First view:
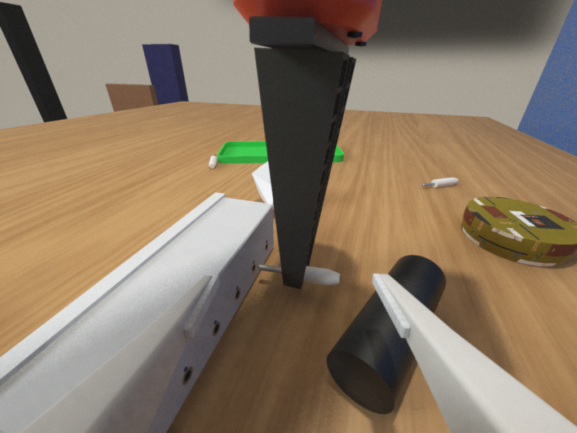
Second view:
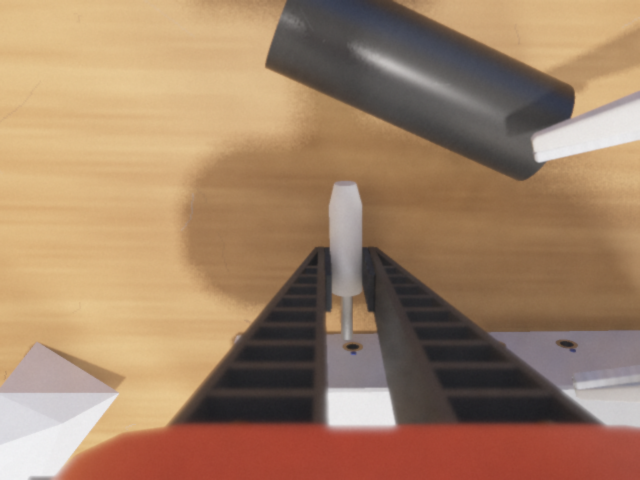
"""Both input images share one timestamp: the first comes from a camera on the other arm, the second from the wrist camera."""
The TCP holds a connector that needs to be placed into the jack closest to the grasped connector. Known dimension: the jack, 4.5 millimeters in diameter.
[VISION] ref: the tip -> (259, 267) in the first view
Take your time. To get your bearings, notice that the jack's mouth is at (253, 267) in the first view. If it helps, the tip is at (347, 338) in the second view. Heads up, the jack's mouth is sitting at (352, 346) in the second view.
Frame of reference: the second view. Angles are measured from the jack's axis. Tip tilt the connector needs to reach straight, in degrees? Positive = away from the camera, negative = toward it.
-3°

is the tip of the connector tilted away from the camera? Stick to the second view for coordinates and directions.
yes
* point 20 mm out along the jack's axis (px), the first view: (282, 273)
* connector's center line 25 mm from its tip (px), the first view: (295, 272)
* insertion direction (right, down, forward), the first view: [-0.96, -0.15, 0.23]
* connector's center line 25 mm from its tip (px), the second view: (346, 270)
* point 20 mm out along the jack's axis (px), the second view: (352, 291)
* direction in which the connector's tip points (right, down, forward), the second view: [0.03, 0.94, 0.35]
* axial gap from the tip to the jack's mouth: 3.0 mm
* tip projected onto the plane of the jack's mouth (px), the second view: (347, 346)
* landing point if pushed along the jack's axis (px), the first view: (254, 266)
